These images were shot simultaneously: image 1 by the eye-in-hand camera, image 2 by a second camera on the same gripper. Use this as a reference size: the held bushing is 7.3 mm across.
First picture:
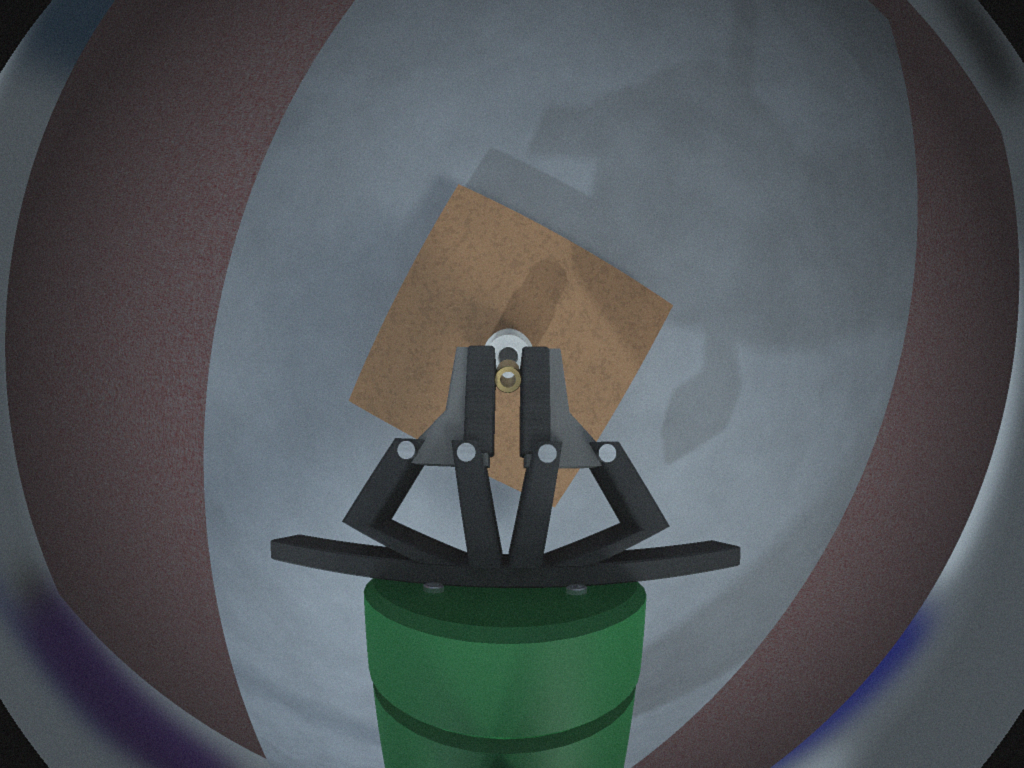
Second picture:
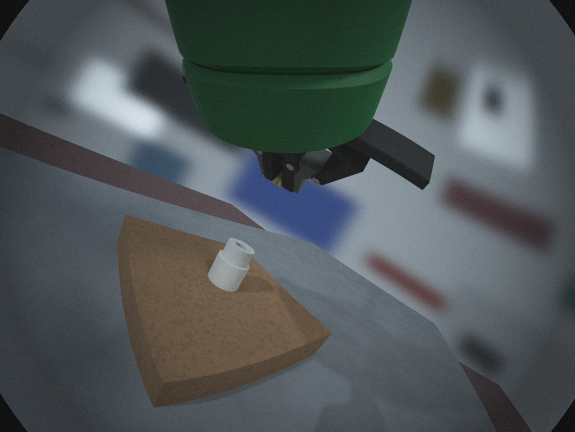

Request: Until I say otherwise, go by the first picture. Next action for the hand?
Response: It's lined up and straight, so push it straight in.
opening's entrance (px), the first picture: (508, 356)
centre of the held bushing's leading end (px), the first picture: (508, 371)
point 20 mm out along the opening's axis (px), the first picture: (508, 362)
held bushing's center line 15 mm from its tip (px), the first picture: (508, 378)
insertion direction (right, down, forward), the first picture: [-0.02, -0.18, 0.98]
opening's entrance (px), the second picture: (242, 245)
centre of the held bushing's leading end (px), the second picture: (276, 185)
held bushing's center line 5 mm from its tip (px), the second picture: (280, 178)
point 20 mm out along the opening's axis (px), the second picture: (256, 219)
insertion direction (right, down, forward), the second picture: [-0.51, 0.86, 0.07]
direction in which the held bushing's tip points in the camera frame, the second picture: [-0.51, 0.86, 0.07]
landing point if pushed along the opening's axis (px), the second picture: (242, 245)
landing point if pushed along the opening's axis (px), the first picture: (508, 356)
